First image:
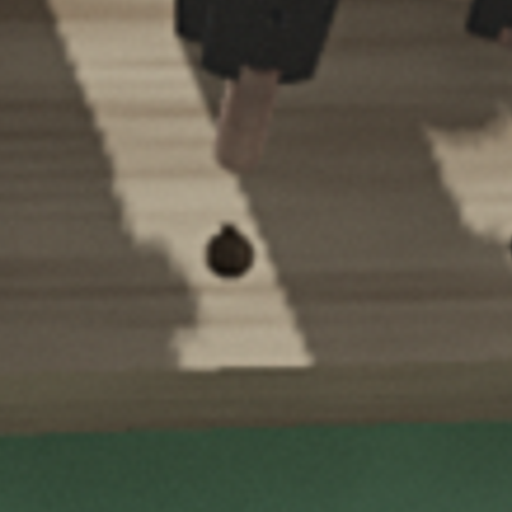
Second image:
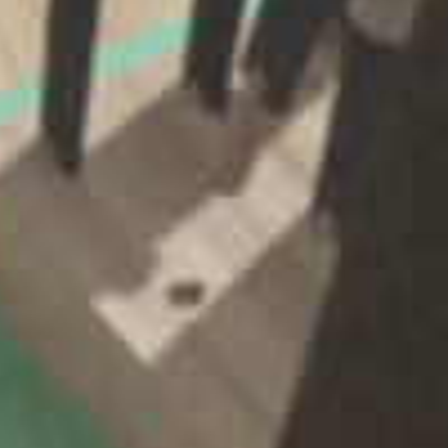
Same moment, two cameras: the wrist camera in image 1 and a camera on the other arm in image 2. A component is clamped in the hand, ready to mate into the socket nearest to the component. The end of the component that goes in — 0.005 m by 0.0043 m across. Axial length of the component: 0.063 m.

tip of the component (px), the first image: (236, 152)
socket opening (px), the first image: (229, 254)
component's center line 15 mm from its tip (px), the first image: (257, 68)
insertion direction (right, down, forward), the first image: [-0.06, 0.52, 0.85]
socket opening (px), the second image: (184, 294)
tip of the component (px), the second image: (226, 185)
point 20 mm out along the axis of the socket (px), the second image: (205, 175)
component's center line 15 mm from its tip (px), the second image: (262, 88)
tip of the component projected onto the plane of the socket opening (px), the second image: (208, 284)
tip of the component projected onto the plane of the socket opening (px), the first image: (229, 218)
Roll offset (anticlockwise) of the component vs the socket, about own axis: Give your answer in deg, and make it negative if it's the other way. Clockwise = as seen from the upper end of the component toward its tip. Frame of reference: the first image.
-4
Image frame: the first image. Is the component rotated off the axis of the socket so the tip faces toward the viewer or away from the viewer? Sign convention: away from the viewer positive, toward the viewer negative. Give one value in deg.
-7
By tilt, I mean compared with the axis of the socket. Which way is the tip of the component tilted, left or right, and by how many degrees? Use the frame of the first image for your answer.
Left, 4 degrees
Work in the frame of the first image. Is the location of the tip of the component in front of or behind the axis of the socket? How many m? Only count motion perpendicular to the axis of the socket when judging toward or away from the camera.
0.0036 m behind
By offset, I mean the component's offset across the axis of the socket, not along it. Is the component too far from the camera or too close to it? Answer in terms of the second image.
Too far from the camera, by 2.4 mm.
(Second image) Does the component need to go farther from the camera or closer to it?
Closer to the camera, by 2.4 mm.
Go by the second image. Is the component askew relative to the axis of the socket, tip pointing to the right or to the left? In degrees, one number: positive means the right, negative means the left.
-7
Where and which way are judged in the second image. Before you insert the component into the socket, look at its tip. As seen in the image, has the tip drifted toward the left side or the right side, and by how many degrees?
The left side, 7 degrees
